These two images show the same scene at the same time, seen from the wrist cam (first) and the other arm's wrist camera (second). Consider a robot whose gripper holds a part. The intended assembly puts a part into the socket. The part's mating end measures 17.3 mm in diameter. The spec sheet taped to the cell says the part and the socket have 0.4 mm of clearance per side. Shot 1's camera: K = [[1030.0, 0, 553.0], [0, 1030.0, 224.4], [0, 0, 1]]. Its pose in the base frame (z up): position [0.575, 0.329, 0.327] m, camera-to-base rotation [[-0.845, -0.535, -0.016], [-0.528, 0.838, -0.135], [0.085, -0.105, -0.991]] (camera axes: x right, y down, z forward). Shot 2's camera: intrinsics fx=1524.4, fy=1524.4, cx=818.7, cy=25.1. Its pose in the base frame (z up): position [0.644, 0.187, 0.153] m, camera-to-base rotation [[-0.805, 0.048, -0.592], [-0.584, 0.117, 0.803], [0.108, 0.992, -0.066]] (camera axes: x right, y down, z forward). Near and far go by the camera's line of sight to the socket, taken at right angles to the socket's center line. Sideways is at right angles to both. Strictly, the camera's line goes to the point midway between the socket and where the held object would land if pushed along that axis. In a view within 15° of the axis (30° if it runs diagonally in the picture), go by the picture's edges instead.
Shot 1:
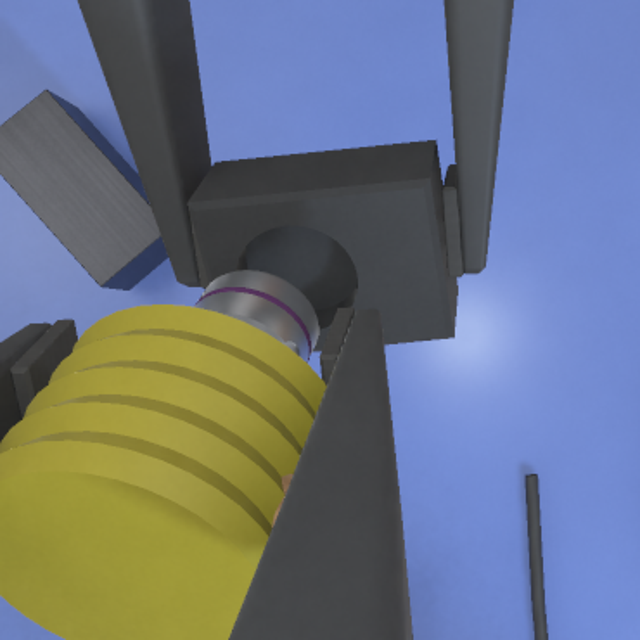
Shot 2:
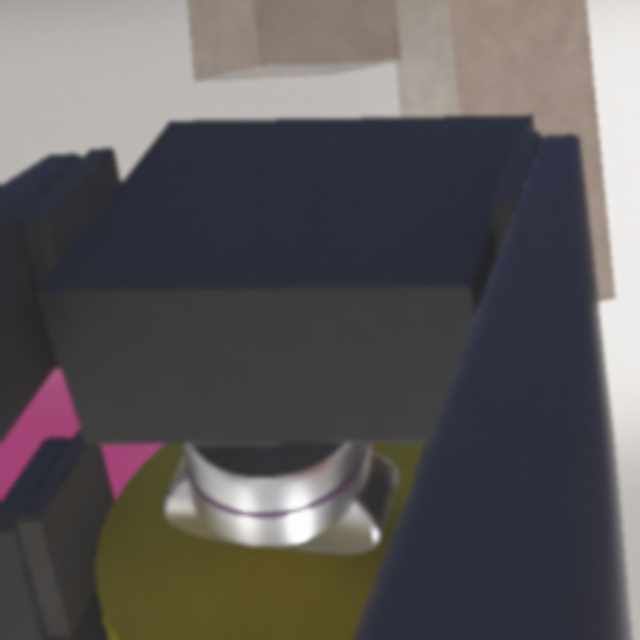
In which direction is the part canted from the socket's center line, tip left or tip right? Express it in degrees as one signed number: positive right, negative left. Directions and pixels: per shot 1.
5
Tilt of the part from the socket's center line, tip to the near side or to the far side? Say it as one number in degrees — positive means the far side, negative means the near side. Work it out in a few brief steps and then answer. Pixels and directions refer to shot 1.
If it were straight, the part would be seen about 32° from end-on
It's seen about 46° from end-on
Its rear end leans 46 - 32 = 14° to the far side, so its tip points to the near side
=> -14
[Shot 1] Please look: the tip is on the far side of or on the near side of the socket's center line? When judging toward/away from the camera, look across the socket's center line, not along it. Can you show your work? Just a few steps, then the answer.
Shot 1: tip at [262, 315], socket at [297, 280]
Shot 2: tip at [276, 408], socket at [295, 347]
Let g be the gap along the axis, d the offset away from shot 1's camera, and s the offset to the right in shot 1
s ≈ -2.8 mm
In shot 1 it looks 6.4 mm out along the axis: 0.5 g + 0.87 d + 0.02 s = 6.4
In shot 2 it looks 5.1 mm out along the axis: 0.81 g - 0.58 d - 0.05 s = 5.1
Solving: g = 8.1 mm, d = 2.8 mm
=> Far side
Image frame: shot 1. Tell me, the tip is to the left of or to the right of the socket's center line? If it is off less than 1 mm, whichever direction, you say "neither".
Left
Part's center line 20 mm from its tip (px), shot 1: [206, 415]
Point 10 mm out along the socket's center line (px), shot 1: [284, 313]
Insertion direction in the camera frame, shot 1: [-0.04, -0.42, 0.91]
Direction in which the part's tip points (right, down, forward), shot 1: [0.13, -0.57, 0.81]
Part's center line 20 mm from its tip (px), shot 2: [286, 531]
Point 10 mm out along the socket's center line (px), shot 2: [314, 429]
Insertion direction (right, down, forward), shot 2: [-0.03, -0.89, -0.45]
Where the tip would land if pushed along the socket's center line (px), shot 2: [259, 341]
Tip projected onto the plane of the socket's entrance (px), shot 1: [273, 288]
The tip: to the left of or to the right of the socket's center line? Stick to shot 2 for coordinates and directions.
Left
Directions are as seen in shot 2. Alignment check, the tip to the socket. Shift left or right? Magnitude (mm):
3.0 mm right
